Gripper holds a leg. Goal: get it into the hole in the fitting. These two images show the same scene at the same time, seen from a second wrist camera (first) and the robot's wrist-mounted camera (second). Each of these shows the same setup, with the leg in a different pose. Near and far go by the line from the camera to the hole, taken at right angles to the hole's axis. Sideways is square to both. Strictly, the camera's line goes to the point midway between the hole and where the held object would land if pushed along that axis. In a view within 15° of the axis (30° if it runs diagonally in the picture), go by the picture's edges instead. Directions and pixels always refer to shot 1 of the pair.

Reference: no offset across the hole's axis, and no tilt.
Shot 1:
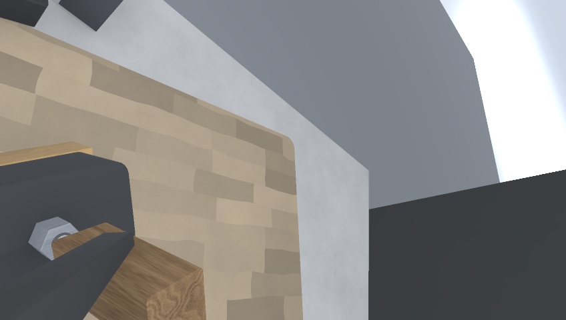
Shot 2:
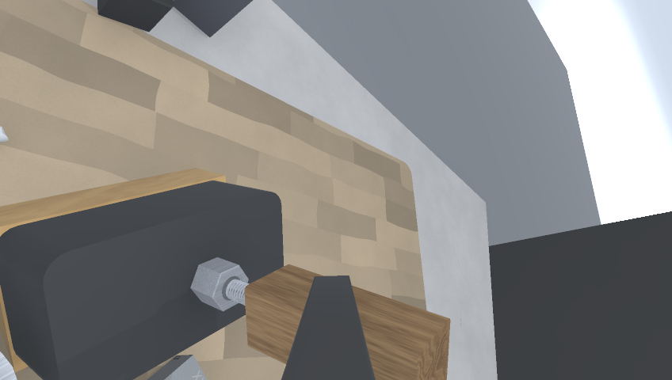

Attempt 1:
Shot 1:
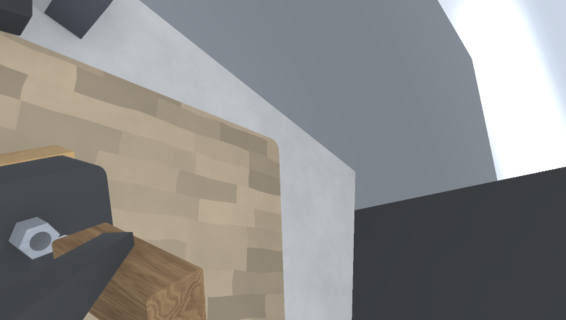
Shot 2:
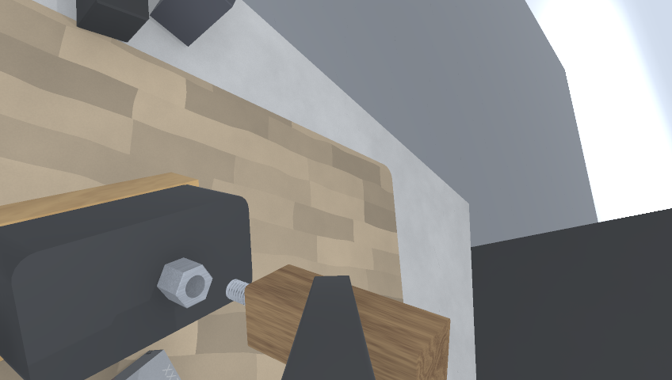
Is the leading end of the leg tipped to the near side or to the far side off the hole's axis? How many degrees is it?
0 deg
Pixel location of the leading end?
(63, 243)
